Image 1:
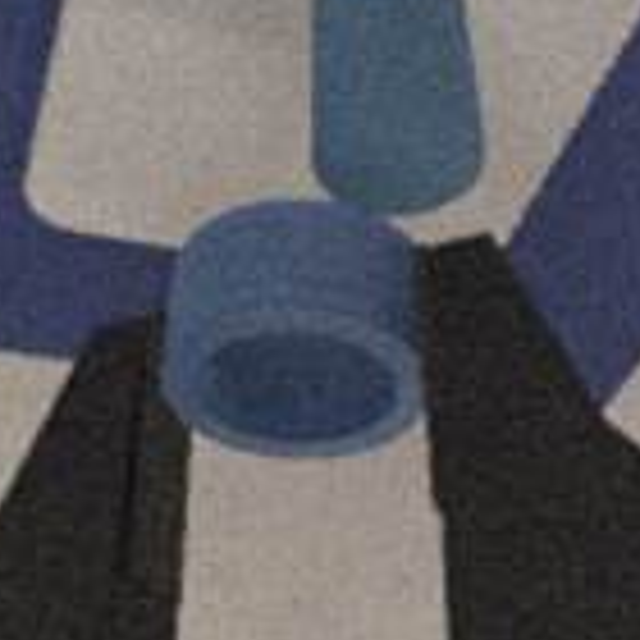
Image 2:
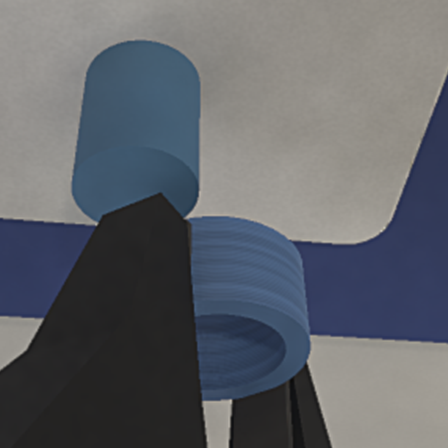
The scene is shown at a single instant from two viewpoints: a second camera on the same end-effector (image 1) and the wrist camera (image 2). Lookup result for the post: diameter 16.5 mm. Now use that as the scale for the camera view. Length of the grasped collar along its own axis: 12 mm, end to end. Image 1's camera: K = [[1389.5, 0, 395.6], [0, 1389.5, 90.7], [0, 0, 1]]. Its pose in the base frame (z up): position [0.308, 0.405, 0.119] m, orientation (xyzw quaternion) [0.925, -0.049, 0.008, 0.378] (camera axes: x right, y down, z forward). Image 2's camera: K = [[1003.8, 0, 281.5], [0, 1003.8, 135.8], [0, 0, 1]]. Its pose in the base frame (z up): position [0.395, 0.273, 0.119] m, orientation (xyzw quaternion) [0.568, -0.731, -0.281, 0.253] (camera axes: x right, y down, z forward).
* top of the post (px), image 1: x=399, y=160
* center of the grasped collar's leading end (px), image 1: x=303, y=278
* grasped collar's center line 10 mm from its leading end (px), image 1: x=297, y=368
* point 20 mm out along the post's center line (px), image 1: x=411, y=334
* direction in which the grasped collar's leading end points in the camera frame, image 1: [0.01, -0.71, 0.71]
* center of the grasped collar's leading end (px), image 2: x=210, y=271
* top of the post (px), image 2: x=135, y=190
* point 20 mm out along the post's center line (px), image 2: x=126, y=318
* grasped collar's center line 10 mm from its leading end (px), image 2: x=213, y=337
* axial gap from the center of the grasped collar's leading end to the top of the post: 0.0072 m
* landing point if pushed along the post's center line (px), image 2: x=210, y=228
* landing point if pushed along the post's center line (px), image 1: x=303, y=219
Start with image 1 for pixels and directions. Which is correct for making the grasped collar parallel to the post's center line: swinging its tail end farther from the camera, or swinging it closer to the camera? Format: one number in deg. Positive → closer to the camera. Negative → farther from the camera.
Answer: 1
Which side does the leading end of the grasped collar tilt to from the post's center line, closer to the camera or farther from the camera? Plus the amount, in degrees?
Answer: closer, 1°
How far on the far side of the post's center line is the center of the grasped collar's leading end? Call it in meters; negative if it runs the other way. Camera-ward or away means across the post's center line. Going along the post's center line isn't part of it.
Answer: 0.0080
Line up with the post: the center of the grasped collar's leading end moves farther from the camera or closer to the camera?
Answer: closer
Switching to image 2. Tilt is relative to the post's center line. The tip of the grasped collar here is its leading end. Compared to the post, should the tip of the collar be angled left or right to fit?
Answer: Right.
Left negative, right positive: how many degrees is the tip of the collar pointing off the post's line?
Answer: -2°
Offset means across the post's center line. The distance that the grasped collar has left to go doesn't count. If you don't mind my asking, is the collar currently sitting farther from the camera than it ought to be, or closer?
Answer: farther
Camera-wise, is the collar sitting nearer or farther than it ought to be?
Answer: farther
